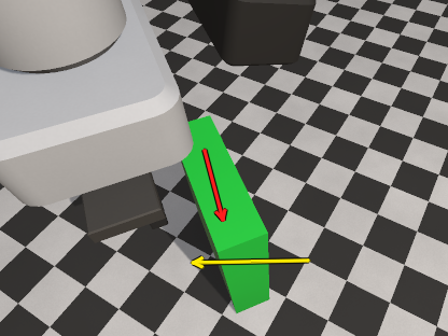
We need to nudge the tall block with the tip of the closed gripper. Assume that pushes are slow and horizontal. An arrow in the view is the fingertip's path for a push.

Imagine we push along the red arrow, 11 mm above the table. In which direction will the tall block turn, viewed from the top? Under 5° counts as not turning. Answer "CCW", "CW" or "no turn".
no turn
